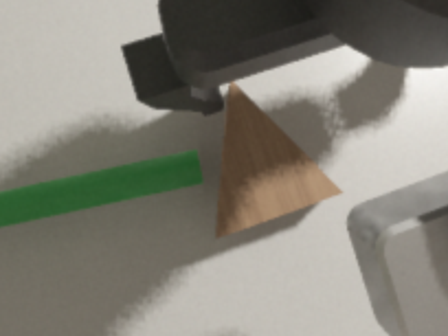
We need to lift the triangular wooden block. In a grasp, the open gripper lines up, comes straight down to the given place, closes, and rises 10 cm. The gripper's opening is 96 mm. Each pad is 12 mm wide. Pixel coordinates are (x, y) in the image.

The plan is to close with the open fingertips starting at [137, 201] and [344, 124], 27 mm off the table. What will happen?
It's held firmly, and lifts cleanly.
